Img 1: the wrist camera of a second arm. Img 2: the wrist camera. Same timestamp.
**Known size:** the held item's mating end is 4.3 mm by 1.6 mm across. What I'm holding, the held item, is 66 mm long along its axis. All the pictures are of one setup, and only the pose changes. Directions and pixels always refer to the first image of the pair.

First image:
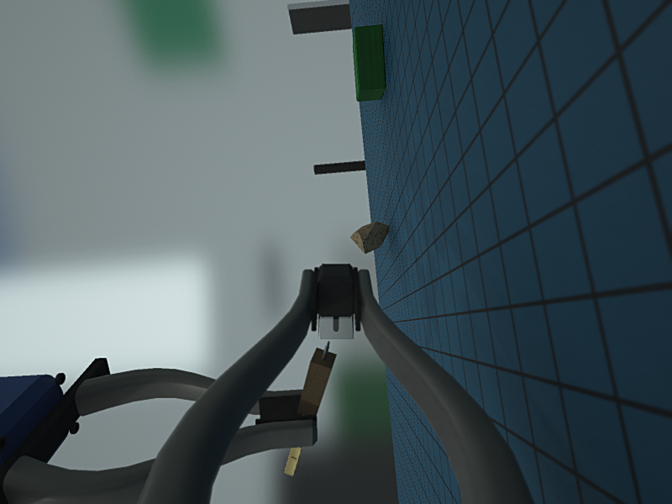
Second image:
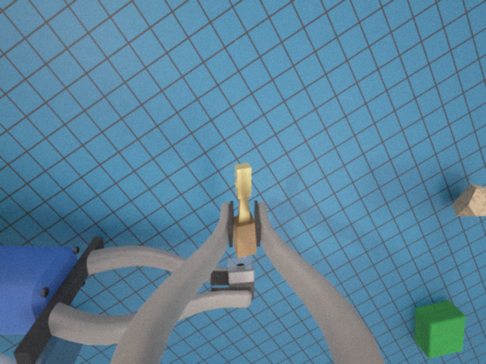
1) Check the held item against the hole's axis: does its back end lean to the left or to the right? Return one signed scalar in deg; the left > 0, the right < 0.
15.2

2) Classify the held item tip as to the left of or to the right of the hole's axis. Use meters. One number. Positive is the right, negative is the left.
-0.003

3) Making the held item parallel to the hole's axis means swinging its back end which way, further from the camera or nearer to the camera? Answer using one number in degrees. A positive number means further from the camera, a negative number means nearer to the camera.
1.5
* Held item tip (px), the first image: (328, 342)

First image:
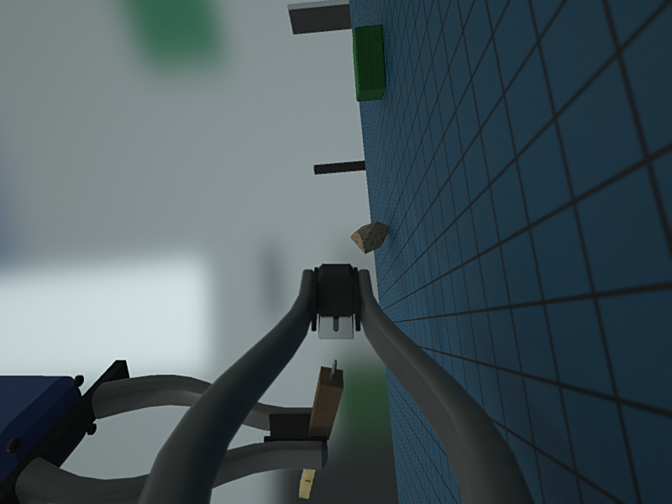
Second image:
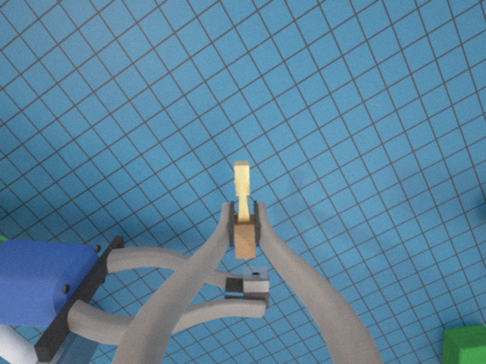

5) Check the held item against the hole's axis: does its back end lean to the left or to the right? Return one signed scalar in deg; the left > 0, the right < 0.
11.8

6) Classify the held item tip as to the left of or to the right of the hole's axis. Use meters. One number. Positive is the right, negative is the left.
0.000

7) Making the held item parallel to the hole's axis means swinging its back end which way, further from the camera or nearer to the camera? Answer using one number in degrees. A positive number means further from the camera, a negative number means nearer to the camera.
1.2
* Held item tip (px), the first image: (335, 360)

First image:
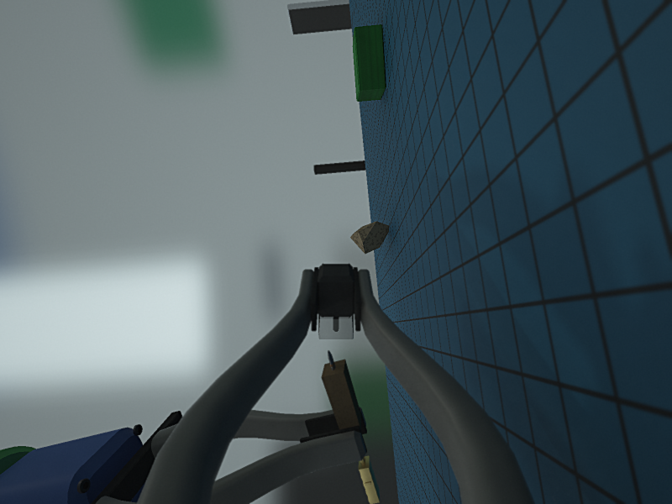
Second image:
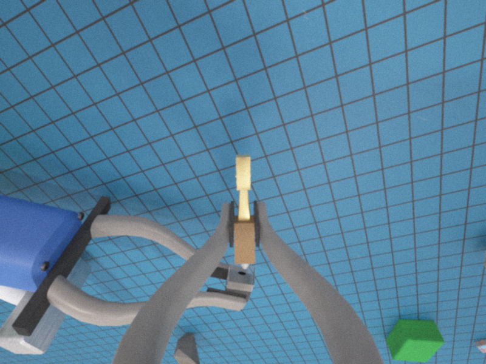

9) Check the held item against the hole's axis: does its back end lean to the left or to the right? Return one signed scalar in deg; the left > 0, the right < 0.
-16.6

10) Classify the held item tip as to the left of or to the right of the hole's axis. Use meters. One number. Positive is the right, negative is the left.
-0.003

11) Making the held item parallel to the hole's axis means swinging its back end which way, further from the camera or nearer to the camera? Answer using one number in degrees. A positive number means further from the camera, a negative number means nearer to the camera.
11.3
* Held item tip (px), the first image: (328, 351)
